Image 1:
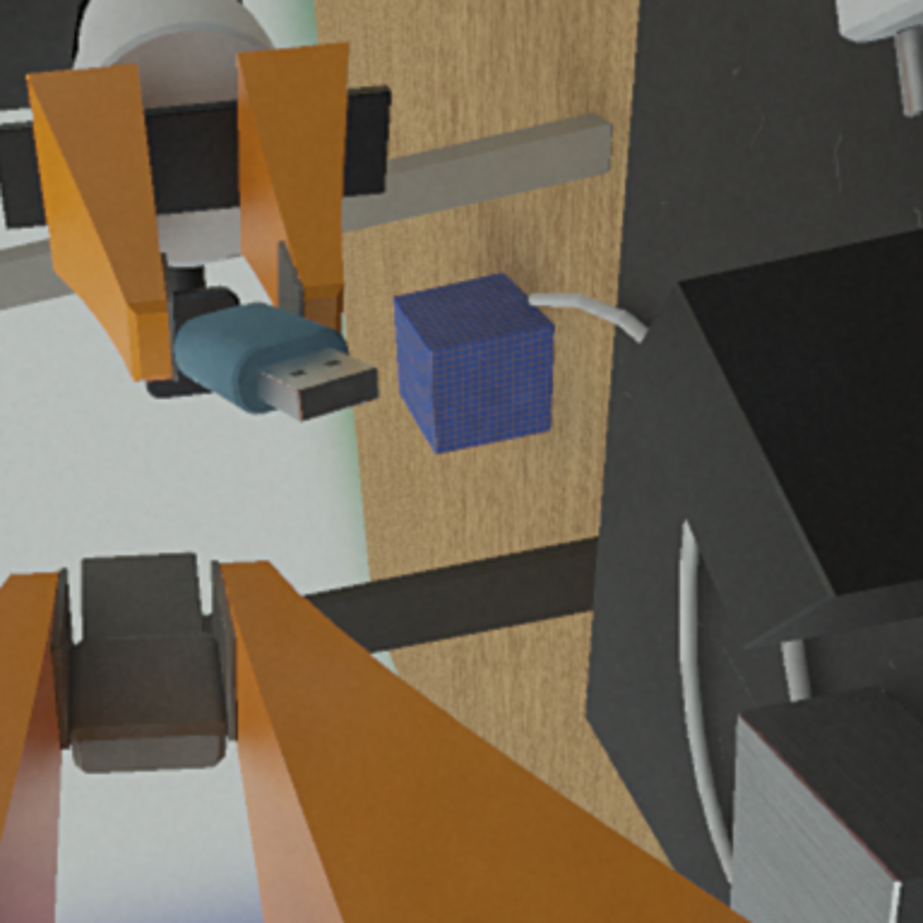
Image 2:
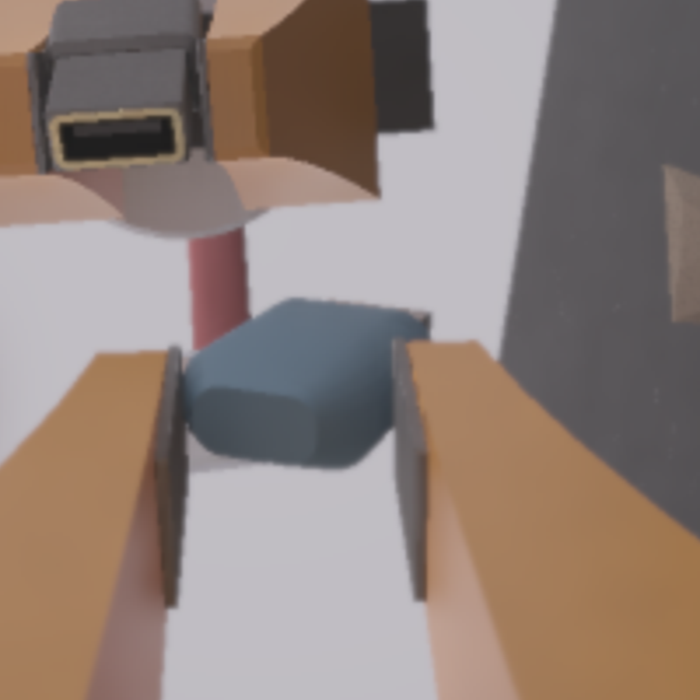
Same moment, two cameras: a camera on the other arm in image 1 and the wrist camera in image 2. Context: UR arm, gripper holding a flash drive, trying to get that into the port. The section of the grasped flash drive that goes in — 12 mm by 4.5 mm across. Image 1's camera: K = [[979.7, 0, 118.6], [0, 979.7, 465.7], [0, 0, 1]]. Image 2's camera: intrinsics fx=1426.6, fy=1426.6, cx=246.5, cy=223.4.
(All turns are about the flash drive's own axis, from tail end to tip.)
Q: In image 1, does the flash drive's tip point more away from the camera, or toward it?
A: Toward

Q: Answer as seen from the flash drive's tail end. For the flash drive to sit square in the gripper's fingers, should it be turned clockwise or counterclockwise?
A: Counterclockwise

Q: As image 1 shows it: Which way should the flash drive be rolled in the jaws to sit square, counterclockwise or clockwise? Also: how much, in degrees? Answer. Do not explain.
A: Clockwise, 4 degrees

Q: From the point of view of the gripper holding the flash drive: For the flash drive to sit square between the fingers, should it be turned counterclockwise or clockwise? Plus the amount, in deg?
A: Counterclockwise, 4 degrees
